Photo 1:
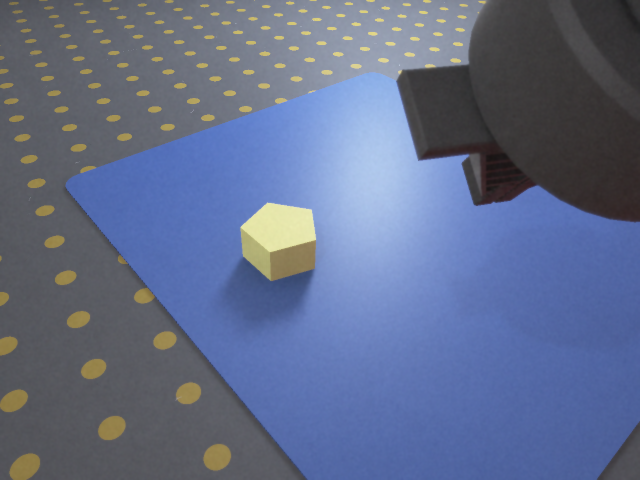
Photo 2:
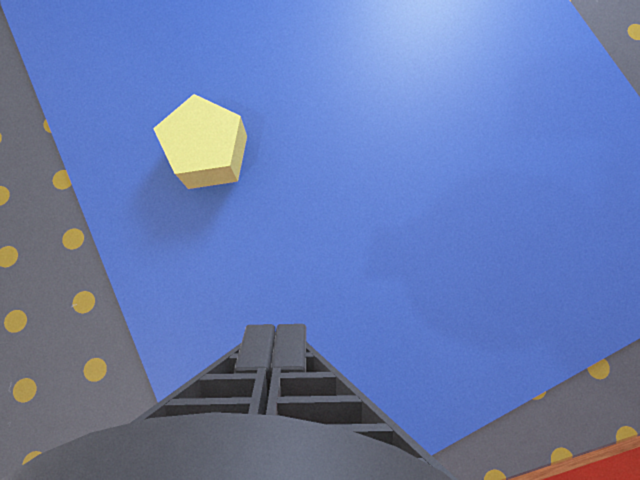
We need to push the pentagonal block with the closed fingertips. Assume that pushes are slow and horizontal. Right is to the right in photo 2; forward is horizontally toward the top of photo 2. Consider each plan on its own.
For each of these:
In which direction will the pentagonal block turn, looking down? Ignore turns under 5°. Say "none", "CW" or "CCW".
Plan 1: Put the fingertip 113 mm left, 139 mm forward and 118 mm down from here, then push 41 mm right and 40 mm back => CCW
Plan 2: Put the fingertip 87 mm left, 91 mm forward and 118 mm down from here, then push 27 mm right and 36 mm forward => CW
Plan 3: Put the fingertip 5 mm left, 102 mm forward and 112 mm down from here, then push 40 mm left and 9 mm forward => none
